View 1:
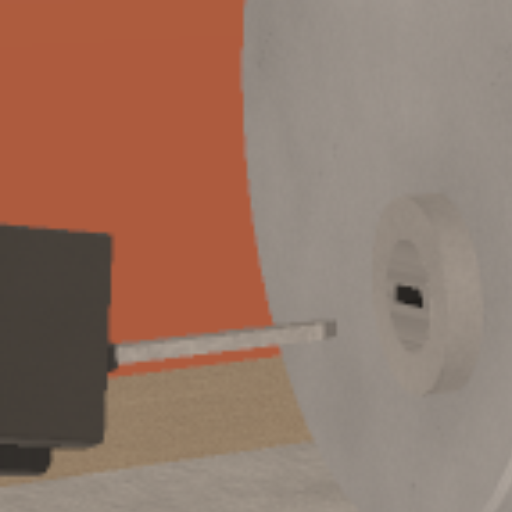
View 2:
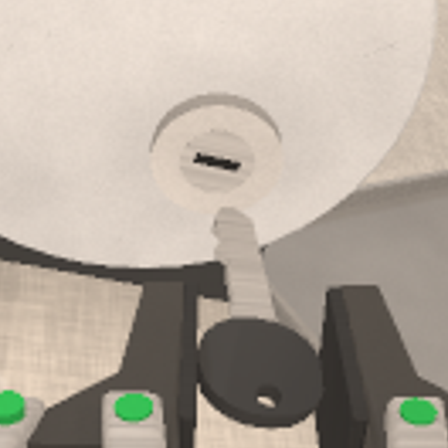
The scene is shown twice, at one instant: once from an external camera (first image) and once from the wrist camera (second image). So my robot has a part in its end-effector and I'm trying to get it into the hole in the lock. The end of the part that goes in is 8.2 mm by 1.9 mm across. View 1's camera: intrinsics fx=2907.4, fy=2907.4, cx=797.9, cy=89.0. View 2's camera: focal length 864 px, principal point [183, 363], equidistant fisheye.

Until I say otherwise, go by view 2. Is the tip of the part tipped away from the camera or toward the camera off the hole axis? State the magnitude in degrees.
toward, 1 deg
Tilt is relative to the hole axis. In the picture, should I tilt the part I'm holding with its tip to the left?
No
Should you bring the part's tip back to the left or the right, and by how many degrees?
The right, 5°
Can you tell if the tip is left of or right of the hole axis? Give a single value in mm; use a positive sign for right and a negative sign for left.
1.1
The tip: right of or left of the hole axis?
right
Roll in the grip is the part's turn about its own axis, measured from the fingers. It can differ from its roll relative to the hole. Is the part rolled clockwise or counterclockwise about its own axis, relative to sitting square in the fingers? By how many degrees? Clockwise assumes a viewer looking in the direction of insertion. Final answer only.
clockwise, 12 deg
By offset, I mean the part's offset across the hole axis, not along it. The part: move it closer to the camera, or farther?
Closer
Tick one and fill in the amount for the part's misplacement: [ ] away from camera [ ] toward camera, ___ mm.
Away from camera, 3.2 mm
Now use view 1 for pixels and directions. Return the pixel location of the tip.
[331, 327]
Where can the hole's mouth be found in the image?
[408, 295]
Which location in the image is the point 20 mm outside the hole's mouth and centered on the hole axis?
[255, 312]
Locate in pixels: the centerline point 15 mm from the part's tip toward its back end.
[217, 341]
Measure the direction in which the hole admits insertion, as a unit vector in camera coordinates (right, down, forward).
[0.87, -0.07, 0.49]
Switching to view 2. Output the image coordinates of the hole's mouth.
[217, 162]
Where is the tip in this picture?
[226, 210]
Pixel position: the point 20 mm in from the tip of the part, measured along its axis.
[242, 286]
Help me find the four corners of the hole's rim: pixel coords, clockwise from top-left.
[196, 152], [241, 162], [237, 172], [193, 162]
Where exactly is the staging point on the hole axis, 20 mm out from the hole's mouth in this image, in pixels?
[221, 228]
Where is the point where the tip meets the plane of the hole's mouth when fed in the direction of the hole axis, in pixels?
[223, 175]
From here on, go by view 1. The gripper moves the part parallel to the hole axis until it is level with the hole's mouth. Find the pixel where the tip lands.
[416, 318]
